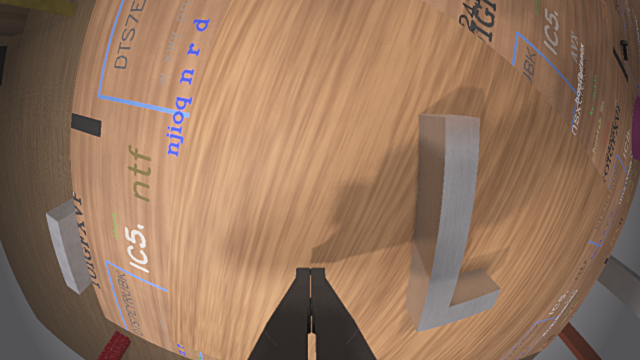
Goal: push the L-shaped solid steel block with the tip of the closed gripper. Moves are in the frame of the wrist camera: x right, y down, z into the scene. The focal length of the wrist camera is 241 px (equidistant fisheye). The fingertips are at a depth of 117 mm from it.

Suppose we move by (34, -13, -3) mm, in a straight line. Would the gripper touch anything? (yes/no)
no

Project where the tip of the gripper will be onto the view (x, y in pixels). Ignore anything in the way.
(377, 249)

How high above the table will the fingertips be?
9 mm
